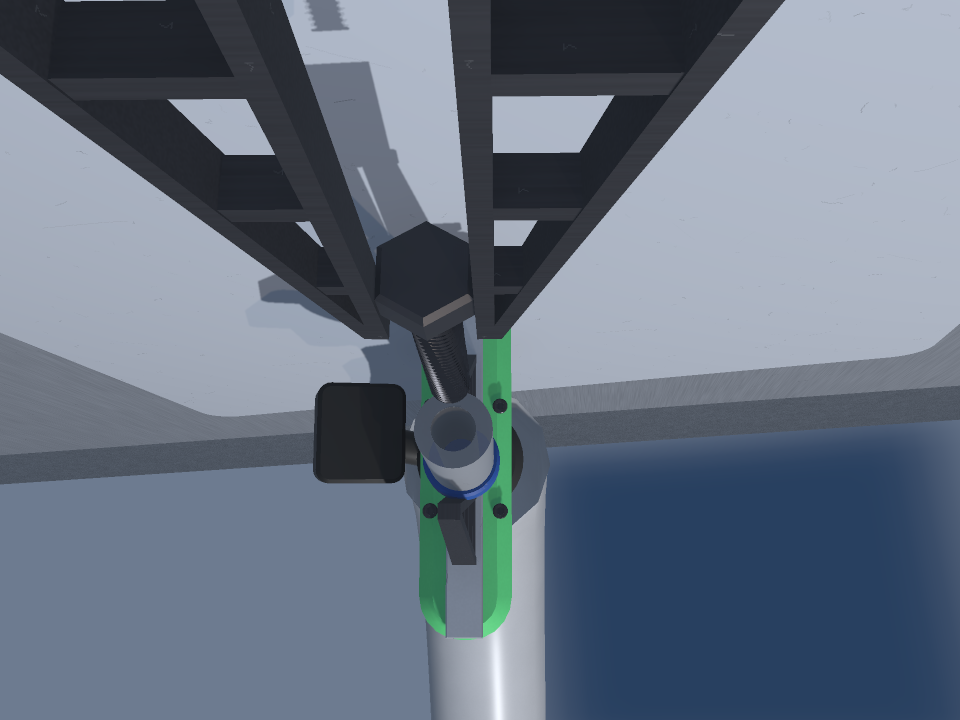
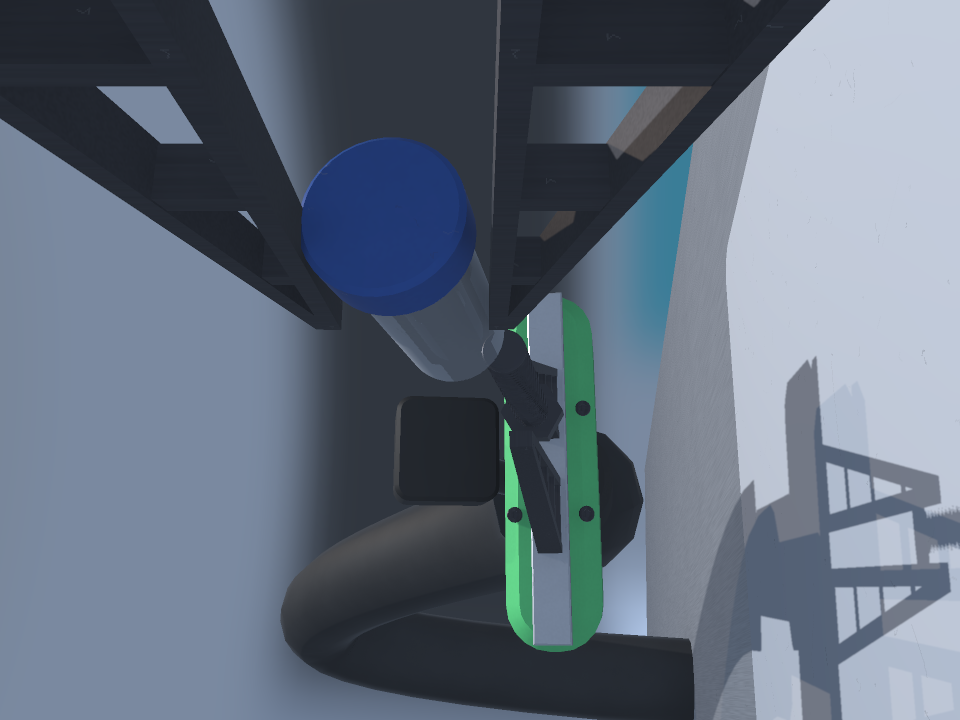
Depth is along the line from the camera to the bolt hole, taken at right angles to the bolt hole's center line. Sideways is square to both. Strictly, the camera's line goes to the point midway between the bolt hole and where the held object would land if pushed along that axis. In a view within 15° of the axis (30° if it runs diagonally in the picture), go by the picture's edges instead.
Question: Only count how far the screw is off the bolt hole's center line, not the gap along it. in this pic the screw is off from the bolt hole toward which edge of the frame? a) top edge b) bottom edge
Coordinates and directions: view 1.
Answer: a
